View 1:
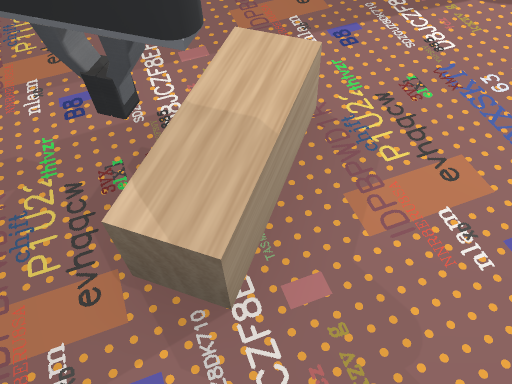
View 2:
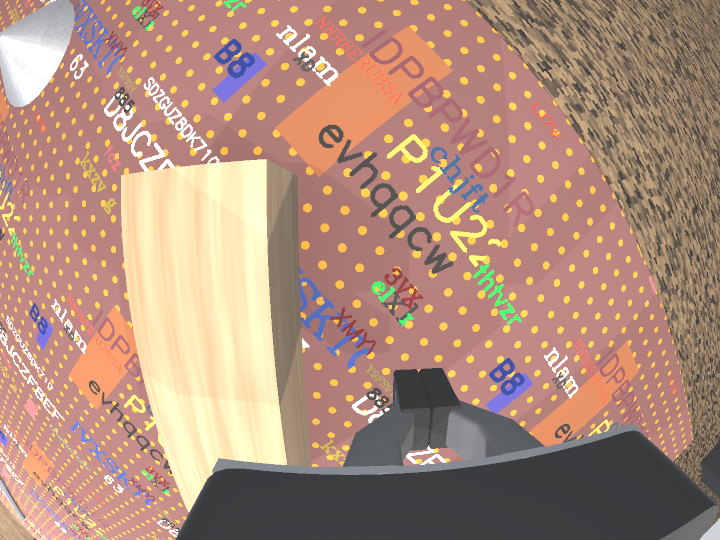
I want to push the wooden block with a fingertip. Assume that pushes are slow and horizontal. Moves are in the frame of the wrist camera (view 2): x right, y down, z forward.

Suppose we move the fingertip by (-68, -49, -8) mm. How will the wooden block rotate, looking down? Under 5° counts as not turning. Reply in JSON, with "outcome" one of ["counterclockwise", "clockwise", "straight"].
{"outcome": "counterclockwise"}

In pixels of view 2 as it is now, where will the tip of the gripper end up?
(237, 262)

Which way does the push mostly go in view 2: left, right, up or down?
left

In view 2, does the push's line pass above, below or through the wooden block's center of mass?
Above it

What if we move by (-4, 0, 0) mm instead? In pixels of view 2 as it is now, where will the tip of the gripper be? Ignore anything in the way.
(408, 388)

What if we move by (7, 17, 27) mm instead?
(421, 401)

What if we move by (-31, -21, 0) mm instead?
(337, 338)

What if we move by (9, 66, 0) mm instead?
(429, 512)

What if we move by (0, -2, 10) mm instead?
(414, 376)

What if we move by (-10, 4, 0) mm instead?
(393, 397)

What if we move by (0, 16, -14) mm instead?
(421, 440)
